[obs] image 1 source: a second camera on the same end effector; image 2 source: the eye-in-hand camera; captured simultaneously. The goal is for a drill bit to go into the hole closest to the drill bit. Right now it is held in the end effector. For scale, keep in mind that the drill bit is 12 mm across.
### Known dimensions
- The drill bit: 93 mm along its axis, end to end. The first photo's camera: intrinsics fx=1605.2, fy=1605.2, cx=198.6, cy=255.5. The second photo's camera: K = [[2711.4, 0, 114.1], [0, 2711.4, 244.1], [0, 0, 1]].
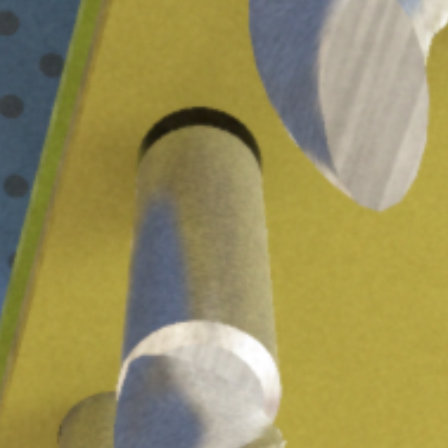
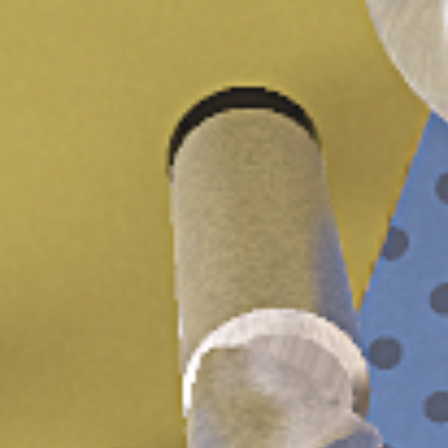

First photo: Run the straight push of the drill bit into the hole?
Yes. It's lined up and straight, so push it straight in.
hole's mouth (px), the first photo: [199, 166]
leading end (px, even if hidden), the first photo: [199, 179]
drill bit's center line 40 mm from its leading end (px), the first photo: [199, 387]
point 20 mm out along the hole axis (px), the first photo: [199, 252]
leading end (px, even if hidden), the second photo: [247, 175]
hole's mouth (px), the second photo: [245, 160]
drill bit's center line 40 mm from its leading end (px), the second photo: [276, 389]
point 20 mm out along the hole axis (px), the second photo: [257, 254]
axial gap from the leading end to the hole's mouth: 3.5 mm
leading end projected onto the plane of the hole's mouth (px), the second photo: [245, 160]
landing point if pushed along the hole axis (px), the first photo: [199, 166]
